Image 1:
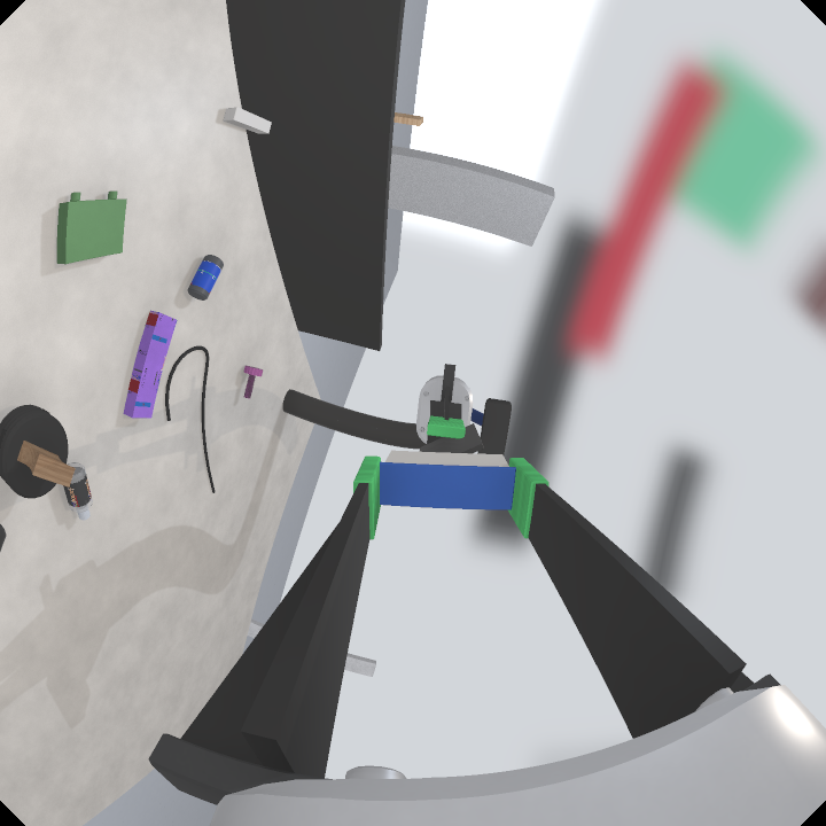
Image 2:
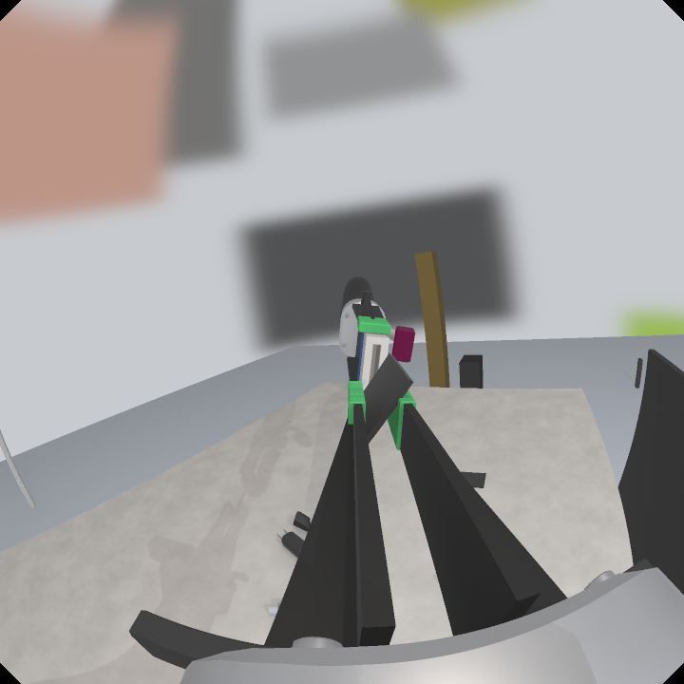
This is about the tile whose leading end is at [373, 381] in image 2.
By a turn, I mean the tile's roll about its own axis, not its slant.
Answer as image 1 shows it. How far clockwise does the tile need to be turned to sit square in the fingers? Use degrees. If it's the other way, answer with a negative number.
32
